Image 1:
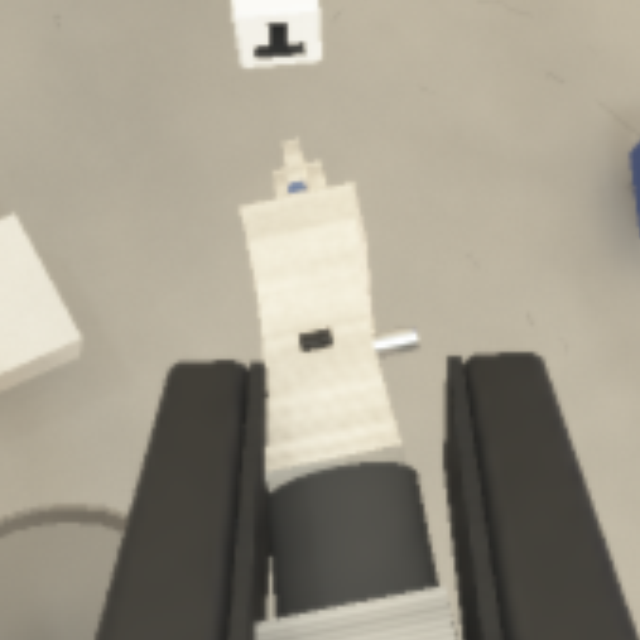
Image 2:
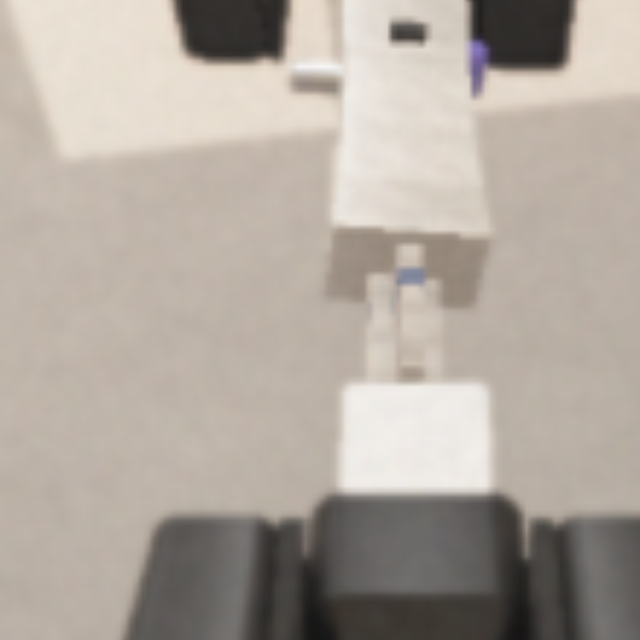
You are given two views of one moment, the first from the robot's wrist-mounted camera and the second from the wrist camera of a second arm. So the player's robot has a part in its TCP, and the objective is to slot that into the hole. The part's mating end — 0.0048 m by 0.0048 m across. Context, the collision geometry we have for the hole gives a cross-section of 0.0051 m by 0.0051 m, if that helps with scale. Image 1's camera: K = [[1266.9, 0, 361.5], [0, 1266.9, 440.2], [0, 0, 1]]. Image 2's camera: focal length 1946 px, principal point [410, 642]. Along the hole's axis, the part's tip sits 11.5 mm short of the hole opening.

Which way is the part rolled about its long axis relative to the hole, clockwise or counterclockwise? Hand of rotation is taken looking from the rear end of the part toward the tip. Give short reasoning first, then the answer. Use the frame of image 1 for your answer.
Across its tip, its midline runs from [271, 164] to [319, 154]
Matched to the hole, that would run from [270, 162] to [319, 156]
So it's rolled about 7° counterclockwise
Final answer: Counterclockwise
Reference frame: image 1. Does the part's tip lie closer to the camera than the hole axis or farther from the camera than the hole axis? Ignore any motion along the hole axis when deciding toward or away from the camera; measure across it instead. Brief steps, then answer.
Image 1: tip at [295, 159], hole at [278, 40]
Image 2: tip at [408, 389], hole at [416, 440]
Let g be the gap along the axis, d the offset away from image 1's camera, and s the offset to the right in image 1
s ≈ 0.4 mm
In image 1 it looks 11.2 mm out along the axis: 0.78 g + 0.63 d = 11.2
In image 2 it looks 3.3 mm out along the axis: 0.55 g - 0.84 d + 0.01 s = 3.3
Solving: g = 11.5 mm, d = 3.6 mm
Final answer: Farther
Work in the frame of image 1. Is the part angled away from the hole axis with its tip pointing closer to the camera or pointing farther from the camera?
Farther
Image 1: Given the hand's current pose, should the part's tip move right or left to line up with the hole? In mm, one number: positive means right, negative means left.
-0.4
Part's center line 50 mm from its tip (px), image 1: [353, 575]
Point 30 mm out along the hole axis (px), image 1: [306, 311]
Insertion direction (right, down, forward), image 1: [-0.11, -0.93, 0.36]
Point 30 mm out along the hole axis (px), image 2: [415, 207]
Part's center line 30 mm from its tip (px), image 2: [400, 62]
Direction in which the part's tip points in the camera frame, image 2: [0.02, 0.86, -0.51]
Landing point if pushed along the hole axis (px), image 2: [408, 491]
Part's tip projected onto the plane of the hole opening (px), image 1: [285, 63]
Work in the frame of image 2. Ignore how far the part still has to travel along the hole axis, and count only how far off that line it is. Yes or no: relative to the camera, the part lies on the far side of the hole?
Yes
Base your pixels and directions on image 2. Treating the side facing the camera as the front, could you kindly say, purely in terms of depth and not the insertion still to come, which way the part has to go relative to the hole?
Toward the front
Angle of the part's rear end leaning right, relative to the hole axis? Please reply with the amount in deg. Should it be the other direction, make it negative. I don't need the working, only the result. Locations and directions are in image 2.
-1
